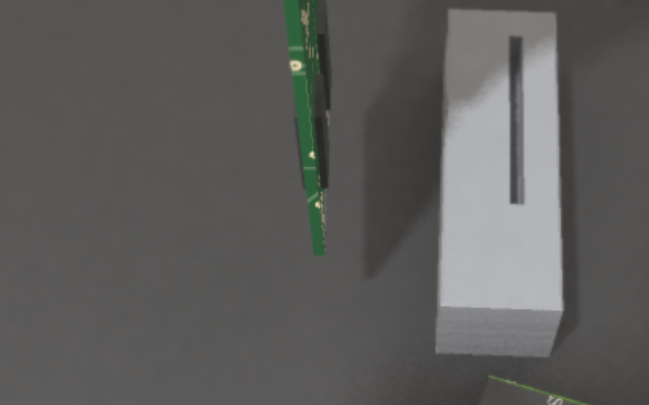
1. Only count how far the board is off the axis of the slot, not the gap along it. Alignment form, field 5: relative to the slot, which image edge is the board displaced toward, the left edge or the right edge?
Left edge
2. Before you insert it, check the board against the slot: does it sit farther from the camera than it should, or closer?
Closer
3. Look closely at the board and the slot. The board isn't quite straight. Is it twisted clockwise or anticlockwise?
anticlockwise
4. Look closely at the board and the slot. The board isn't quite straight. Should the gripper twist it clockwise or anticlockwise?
clockwise
